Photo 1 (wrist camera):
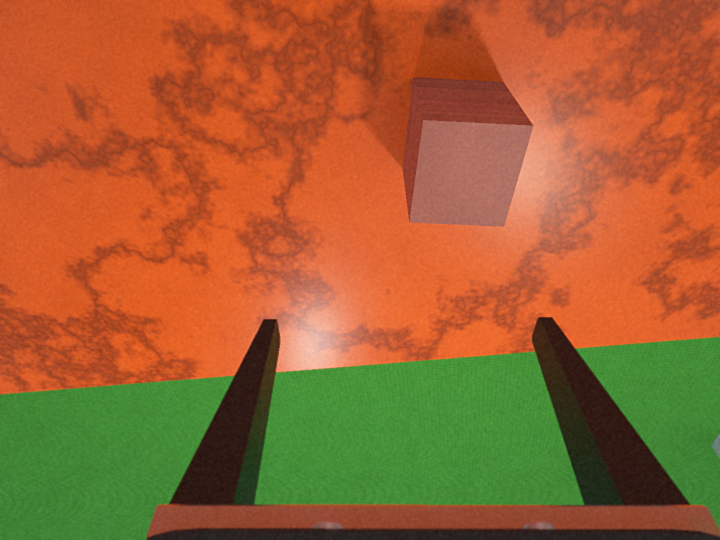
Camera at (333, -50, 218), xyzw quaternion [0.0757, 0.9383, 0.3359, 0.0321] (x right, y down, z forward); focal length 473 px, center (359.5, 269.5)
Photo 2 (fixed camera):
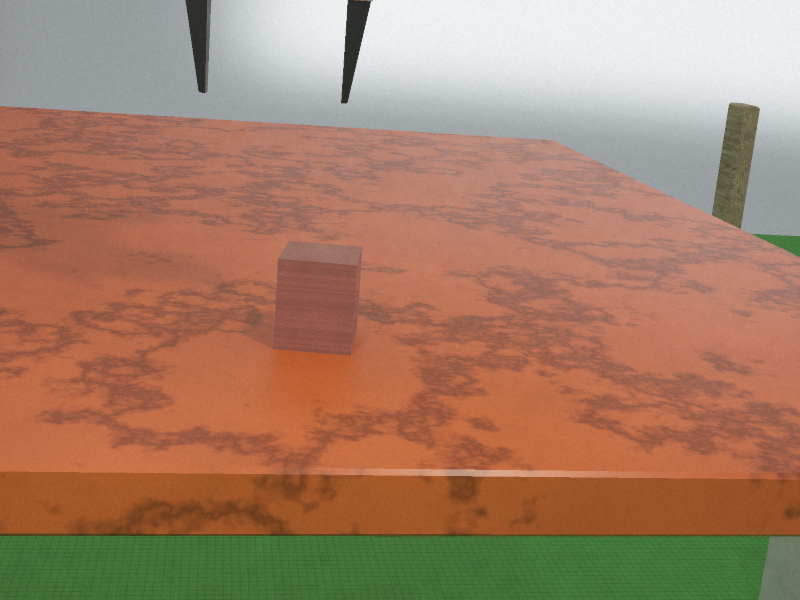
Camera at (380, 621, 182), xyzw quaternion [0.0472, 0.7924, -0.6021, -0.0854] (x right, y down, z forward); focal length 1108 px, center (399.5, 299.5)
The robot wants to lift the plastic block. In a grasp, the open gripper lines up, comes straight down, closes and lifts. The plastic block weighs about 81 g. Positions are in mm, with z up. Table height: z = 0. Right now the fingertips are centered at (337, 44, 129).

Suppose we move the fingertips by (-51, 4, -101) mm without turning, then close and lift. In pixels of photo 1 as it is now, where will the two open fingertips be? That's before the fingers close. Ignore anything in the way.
(430, 150) and (592, 148)

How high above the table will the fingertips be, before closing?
28 mm

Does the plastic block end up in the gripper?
No.

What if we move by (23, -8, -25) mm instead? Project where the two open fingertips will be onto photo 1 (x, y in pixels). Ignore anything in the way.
(211, 258) and (437, 256)

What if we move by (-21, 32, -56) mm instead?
(372, 274) and (545, 273)
